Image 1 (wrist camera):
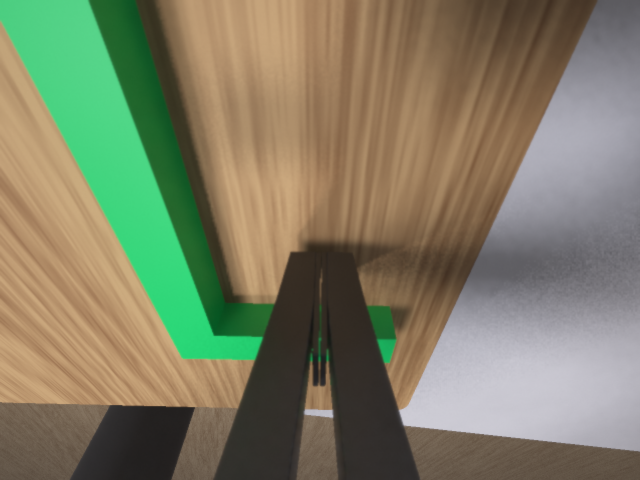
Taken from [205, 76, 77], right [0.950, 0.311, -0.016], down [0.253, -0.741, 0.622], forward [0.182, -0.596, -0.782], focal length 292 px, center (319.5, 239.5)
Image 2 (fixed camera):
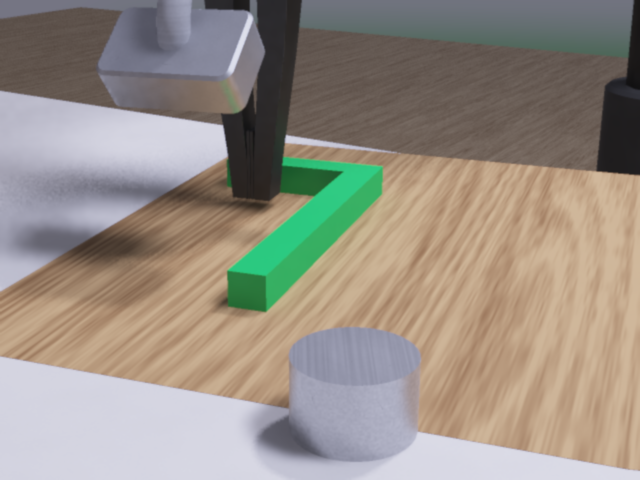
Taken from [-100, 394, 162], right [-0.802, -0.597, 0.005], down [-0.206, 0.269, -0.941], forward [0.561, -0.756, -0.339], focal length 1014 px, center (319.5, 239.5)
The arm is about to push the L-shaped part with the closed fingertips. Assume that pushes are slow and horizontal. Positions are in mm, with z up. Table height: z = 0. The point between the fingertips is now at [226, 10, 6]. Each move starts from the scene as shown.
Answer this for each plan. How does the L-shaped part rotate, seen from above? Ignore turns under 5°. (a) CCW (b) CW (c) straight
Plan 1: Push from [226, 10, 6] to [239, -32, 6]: b
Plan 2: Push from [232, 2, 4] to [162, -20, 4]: b
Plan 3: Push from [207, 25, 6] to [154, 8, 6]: c
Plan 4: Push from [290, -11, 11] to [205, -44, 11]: b
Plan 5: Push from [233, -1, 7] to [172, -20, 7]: b
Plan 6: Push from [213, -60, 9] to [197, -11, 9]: c
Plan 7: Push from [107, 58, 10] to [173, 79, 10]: b
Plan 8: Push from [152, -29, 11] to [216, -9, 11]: a
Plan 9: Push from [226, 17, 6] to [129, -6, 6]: b
